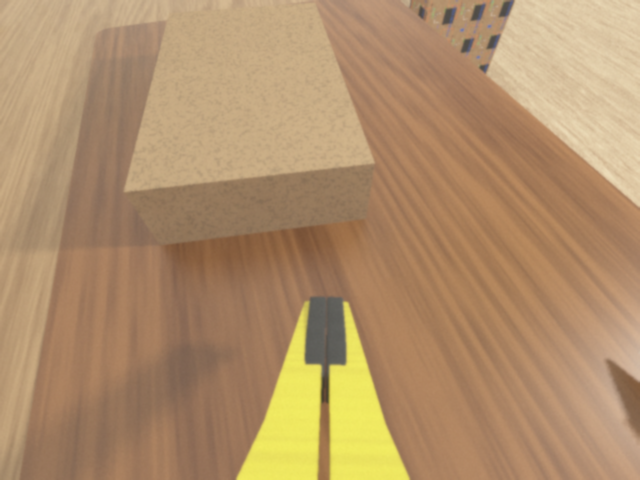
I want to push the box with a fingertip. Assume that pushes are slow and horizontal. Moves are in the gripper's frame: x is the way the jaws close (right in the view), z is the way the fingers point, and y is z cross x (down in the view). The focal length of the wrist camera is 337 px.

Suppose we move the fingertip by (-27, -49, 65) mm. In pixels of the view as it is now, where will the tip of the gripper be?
(273, 153)

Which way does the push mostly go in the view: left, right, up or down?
up

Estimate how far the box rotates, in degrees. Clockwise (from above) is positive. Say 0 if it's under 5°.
0

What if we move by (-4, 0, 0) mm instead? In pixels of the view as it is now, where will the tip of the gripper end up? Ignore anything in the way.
(314, 307)

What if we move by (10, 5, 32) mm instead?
(349, 283)
